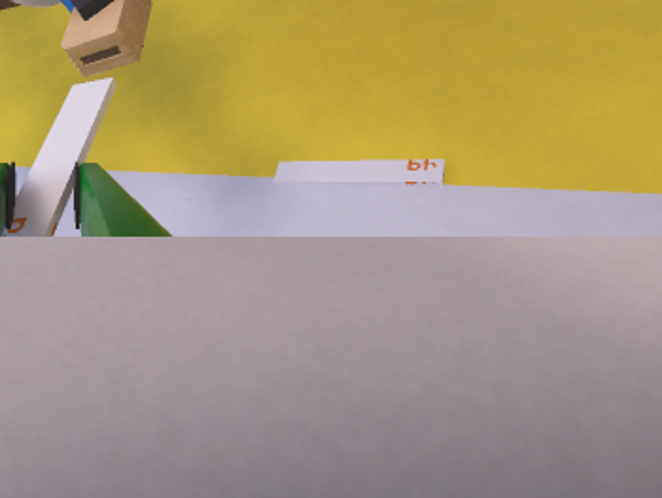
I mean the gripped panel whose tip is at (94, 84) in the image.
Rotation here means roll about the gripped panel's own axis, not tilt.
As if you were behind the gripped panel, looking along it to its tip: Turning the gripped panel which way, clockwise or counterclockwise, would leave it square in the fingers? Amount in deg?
26 degrees clockwise

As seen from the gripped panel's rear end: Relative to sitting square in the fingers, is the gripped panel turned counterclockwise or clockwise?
counterclockwise

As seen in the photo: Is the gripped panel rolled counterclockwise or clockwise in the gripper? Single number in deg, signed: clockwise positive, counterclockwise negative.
-26
